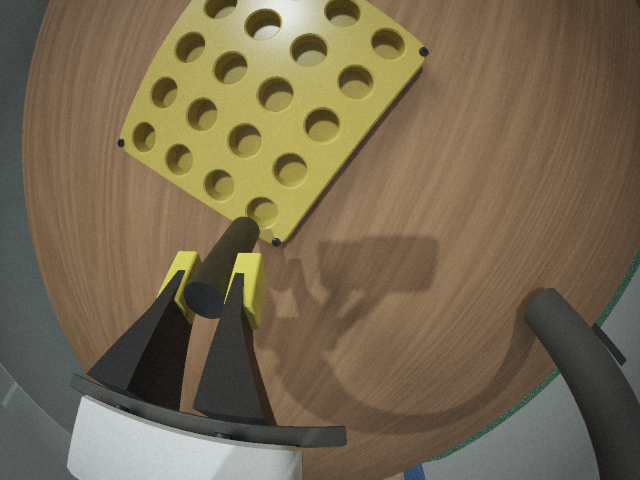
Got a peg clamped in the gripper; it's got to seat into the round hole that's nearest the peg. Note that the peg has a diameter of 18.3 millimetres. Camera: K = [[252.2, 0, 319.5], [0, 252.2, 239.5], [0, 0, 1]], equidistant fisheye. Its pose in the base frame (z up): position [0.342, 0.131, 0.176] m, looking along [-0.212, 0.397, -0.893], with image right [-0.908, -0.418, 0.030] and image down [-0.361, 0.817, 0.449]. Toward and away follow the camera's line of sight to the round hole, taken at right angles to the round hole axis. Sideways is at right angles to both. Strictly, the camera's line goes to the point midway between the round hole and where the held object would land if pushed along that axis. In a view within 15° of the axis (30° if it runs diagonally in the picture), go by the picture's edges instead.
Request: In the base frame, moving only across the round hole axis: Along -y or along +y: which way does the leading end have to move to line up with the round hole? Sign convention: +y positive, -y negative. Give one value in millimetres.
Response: -2.2

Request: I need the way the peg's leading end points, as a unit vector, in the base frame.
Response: [-0.02, -0.01, -1.00]

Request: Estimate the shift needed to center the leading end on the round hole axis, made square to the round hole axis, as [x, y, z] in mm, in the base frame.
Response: [-4.6, -2.2, 0.0]

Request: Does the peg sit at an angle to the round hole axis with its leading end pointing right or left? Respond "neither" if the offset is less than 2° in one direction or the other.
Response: neither

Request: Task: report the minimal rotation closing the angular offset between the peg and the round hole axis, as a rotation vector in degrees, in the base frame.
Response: [0, -1, 0]

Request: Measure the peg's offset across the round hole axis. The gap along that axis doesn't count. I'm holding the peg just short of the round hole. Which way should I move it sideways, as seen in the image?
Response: Right.

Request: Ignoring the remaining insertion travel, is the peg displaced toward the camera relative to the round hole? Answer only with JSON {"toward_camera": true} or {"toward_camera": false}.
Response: {"toward_camera": false}

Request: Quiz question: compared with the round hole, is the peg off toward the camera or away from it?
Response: Away from it

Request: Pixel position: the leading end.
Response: x=244, y=230

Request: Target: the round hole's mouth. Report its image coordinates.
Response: x=261, y=213

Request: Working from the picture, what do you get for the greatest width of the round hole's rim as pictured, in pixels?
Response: 32 px

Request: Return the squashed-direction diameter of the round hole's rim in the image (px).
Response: 29 px

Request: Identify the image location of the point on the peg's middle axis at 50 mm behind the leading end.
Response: x=215, y=281

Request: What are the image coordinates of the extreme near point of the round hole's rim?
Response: x=269, y=200

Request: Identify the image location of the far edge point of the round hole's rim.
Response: x=255, y=225

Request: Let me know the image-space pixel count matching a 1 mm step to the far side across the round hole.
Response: 1.3

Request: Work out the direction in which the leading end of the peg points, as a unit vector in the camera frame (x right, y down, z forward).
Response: [-0.01, -0.45, 0.89]

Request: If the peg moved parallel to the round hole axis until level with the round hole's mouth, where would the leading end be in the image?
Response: x=254, y=213

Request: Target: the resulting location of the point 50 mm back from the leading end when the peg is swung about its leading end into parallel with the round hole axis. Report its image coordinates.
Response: x=218, y=281

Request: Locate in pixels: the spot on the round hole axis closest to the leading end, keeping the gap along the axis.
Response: x=253, y=230
